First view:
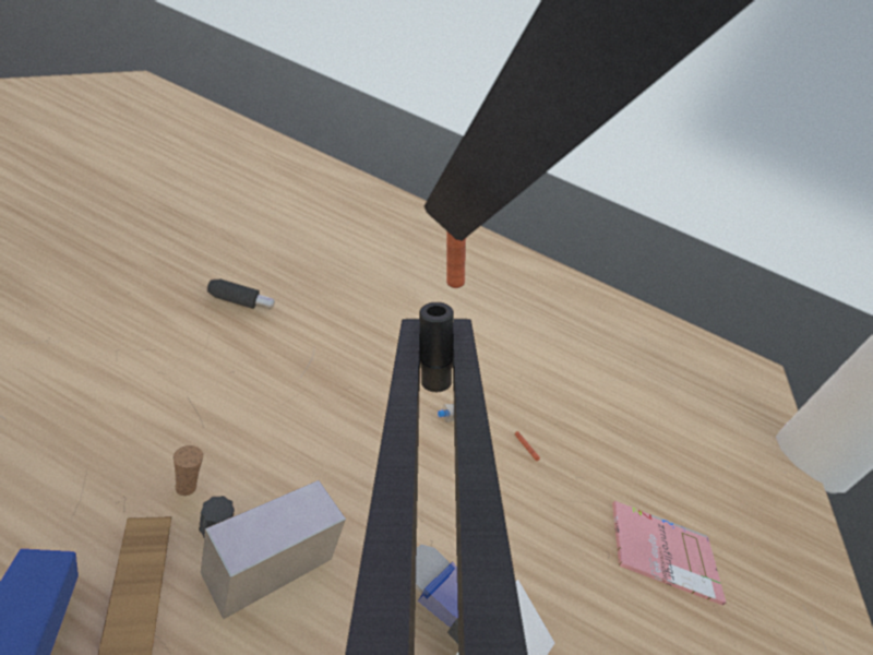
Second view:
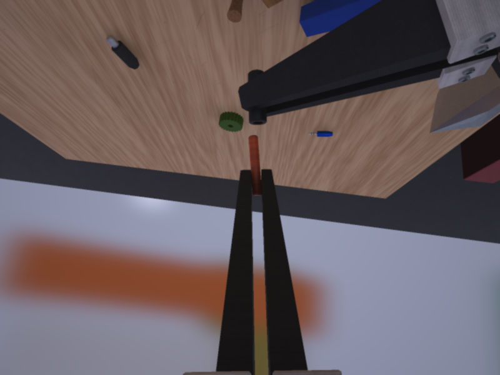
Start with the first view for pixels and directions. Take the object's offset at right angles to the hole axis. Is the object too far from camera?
Yes
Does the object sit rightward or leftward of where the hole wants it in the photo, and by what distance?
Rightward, 4.5 mm
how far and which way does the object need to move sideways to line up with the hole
4.5 mm left
